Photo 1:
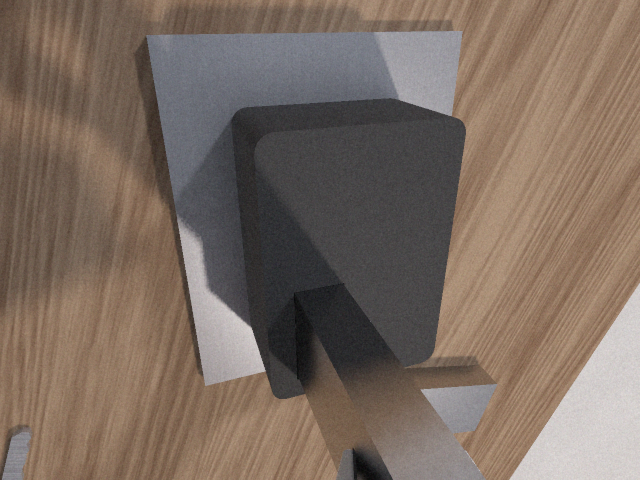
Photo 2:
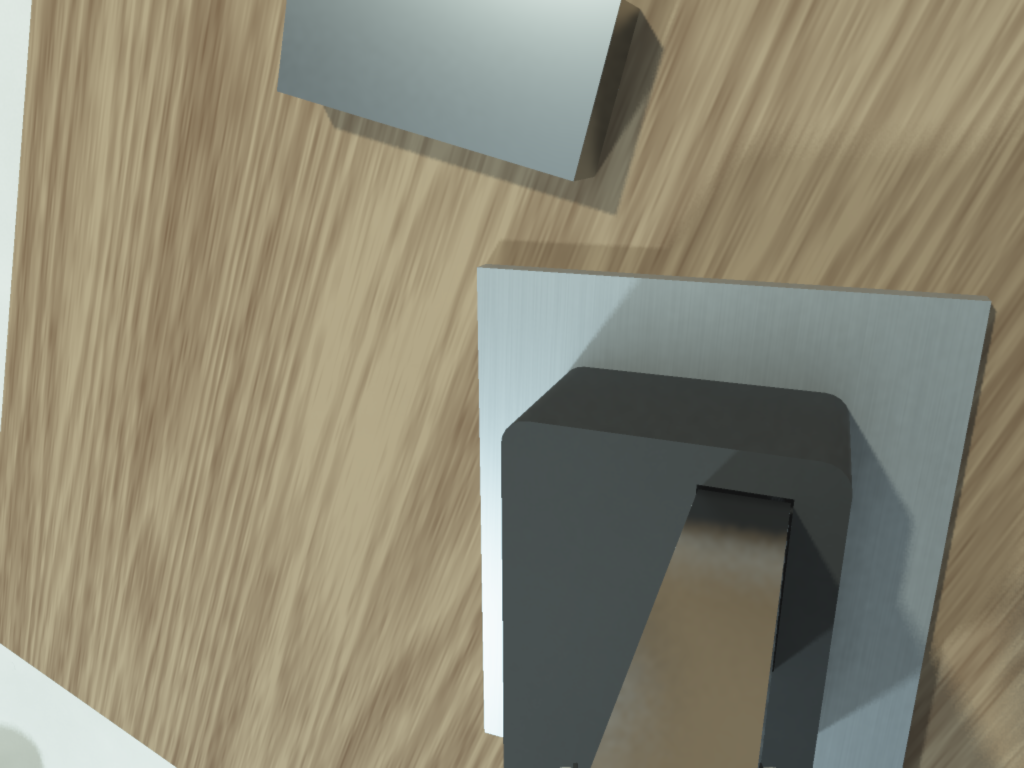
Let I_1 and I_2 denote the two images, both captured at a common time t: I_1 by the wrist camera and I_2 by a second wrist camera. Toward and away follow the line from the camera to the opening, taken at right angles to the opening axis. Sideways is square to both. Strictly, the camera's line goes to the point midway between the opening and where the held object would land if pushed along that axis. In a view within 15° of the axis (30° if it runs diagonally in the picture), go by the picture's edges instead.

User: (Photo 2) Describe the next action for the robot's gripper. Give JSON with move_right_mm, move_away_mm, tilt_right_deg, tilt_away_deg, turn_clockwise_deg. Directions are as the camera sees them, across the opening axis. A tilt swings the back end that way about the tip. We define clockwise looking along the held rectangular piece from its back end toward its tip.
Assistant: {"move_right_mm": -0.1, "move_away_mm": -0.4, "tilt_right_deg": 0, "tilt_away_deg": 0, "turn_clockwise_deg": 0}

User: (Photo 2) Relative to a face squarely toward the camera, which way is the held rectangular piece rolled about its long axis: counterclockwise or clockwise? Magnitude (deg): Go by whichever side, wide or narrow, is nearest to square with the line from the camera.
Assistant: 6 deg counterclockwise
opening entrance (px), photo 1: (319, 333)
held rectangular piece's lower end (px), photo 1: (319, 332)
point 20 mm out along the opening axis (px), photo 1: (341, 373)
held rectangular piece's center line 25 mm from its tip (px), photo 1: (348, 384)
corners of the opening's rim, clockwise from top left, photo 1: (293, 292), (344, 282), (342, 368), (297, 379)
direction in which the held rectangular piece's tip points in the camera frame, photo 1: [-0.33, -0.42, 0.84]
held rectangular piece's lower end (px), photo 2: (735, 582)
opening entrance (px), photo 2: (735, 580)
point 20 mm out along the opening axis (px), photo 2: (721, 641)
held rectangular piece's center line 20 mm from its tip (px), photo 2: (721, 644)
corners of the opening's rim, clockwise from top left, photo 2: (696, 484), (794, 499), (773, 672), (683, 651)
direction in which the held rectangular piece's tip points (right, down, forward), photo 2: [0.37, -0.29, 0.88]
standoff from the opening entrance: 0.02 cm
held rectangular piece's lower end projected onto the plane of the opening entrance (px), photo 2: (735, 581)
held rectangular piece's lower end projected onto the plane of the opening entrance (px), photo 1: (319, 332)
